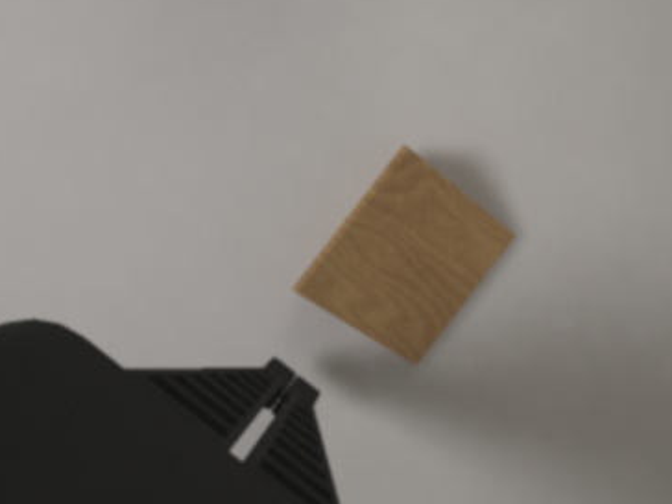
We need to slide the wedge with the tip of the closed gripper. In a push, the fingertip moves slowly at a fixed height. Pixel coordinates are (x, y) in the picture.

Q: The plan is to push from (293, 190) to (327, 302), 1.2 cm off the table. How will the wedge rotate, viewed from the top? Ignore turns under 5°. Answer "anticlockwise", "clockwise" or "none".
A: anticlockwise
